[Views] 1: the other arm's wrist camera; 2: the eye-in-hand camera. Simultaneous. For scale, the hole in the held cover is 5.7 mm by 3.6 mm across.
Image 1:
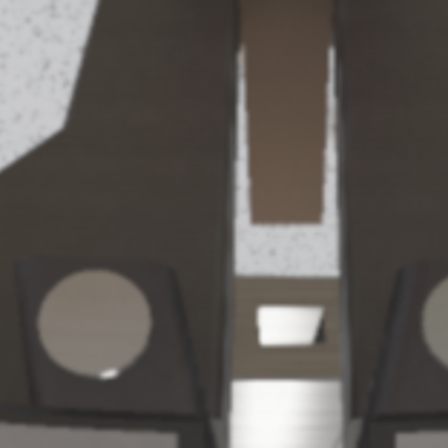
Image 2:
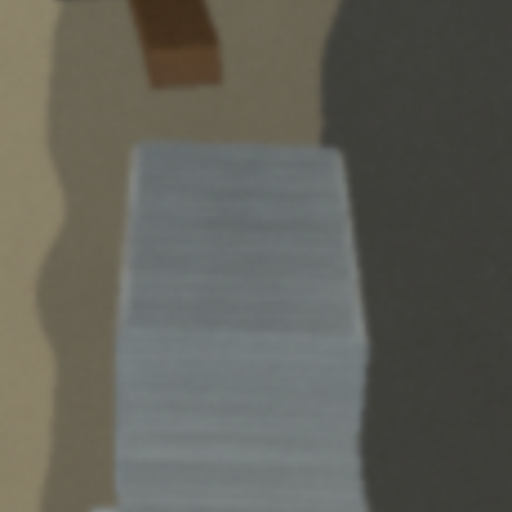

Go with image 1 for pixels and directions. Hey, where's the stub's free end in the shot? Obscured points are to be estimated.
[286, 213]
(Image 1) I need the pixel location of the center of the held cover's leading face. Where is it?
[292, 326]
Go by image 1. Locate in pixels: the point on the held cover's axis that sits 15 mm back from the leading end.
[272, 393]
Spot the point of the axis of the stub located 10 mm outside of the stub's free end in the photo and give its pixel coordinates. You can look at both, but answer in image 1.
[286, 279]
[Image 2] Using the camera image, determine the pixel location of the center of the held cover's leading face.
[234, 219]
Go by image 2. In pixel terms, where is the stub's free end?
[187, 71]
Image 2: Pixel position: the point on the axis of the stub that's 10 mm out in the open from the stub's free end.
[203, 126]
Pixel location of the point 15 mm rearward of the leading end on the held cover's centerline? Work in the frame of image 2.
[236, 340]
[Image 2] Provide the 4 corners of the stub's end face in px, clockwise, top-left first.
[161, 63], [211, 60], [212, 79], [162, 83]
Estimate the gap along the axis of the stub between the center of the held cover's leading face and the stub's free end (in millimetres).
21.2 mm
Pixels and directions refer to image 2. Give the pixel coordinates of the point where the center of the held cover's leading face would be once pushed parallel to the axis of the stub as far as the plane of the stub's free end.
[195, 89]
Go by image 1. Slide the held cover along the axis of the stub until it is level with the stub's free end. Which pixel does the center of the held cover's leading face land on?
[293, 196]
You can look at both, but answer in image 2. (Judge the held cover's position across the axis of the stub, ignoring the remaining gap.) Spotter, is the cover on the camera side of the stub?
No
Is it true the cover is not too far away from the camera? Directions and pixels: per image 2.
No
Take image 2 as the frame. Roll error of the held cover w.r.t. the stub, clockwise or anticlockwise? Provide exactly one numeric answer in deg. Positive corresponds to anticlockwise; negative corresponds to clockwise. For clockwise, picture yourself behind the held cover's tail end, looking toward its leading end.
-3
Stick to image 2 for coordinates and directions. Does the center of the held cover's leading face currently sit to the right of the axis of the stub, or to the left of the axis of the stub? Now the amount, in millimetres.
Right, 0.2 mm
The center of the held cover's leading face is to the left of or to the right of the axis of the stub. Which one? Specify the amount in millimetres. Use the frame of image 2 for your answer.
Right, 0.2 mm
